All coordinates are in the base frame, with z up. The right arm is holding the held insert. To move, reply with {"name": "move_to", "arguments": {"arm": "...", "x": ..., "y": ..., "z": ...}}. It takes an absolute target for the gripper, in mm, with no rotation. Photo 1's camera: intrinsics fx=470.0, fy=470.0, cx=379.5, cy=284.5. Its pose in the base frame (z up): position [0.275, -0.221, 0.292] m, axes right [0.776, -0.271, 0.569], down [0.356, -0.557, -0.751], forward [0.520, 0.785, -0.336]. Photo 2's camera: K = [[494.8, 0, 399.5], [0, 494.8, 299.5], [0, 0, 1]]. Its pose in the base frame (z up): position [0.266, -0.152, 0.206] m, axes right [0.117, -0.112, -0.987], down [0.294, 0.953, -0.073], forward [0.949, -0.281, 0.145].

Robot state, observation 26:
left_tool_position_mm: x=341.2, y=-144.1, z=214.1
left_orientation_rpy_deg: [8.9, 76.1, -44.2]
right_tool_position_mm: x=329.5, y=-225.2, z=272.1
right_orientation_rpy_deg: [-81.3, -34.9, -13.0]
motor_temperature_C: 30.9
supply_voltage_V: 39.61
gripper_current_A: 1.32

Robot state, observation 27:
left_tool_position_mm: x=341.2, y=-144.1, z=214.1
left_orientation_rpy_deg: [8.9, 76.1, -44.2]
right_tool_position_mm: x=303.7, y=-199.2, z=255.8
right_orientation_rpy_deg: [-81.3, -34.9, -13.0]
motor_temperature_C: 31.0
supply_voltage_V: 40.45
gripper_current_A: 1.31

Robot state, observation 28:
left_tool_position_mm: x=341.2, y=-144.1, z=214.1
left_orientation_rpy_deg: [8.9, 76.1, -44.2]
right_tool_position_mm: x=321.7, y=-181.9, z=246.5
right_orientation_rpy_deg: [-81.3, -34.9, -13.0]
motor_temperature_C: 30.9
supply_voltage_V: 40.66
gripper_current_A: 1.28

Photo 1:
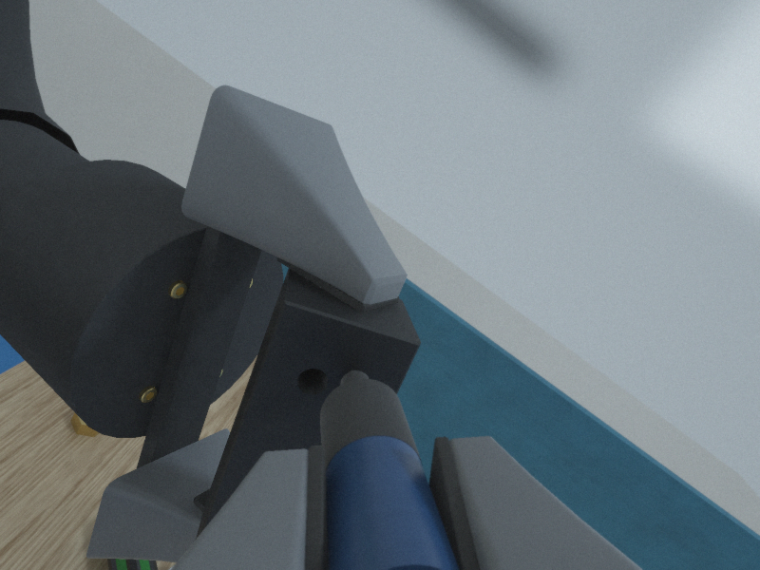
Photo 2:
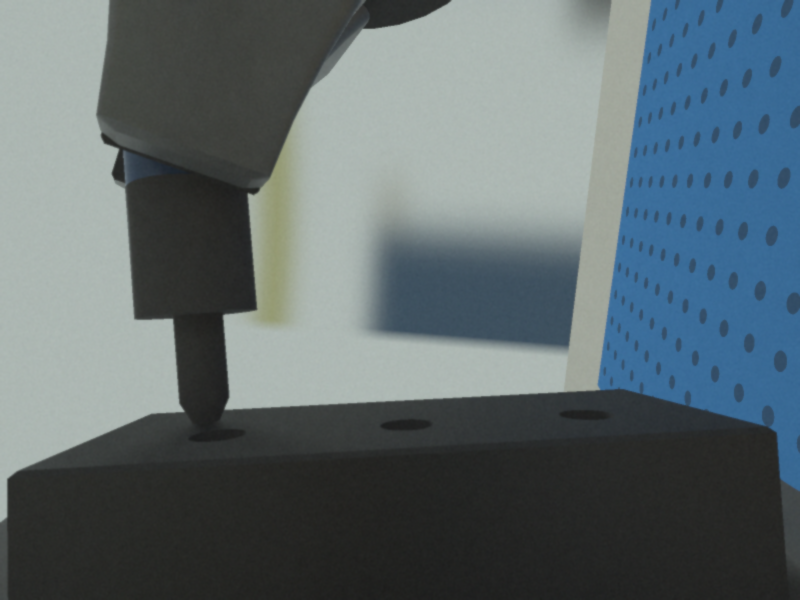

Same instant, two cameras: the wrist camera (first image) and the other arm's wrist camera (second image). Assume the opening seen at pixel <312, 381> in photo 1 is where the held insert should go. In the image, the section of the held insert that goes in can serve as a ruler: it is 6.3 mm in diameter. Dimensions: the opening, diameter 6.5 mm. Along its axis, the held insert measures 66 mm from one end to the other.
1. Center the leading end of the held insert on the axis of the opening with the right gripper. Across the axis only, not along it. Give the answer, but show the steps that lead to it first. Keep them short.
Now at x=321.7, y=-181.9, z=246.5
Move by x=-6.9, y=1.2, z=-5.3
x: 321.7 - 6.9 = 314.8
y: -181.9 + 1.2 = -180.7
z: 246.5 - 5.3 = 241.2
Answer: {"name": "move_to", "arguments": {"arm": "right", "x": 314.8, "y": -180.7, "z": 241.2}}
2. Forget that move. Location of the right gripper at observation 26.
x=329.5, y=-225.2, z=272.1
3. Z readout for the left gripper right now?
214.1 mm
